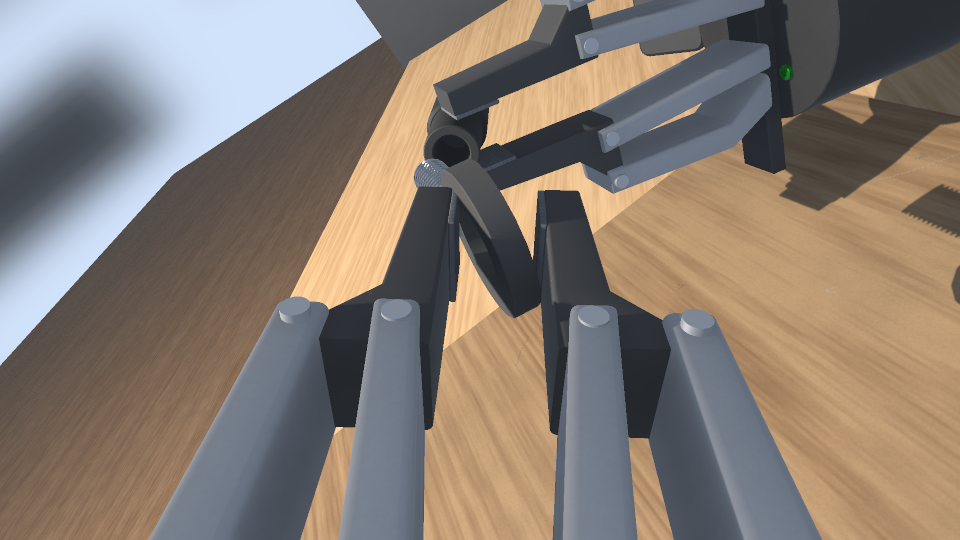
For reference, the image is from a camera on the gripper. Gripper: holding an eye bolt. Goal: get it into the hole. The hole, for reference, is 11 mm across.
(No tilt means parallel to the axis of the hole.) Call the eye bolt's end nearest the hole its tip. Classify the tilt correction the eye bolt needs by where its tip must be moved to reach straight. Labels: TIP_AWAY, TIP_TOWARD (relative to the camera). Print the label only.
TIP_TOWARD
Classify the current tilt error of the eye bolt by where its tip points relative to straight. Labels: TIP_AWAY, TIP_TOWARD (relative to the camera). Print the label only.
TIP_AWAY
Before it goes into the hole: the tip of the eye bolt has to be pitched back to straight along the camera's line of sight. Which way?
Toward the lens
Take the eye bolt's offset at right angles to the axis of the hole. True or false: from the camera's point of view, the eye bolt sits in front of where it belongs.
True
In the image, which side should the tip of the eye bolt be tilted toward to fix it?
Right
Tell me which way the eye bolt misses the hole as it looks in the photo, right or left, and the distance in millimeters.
Left, 4 millimeters
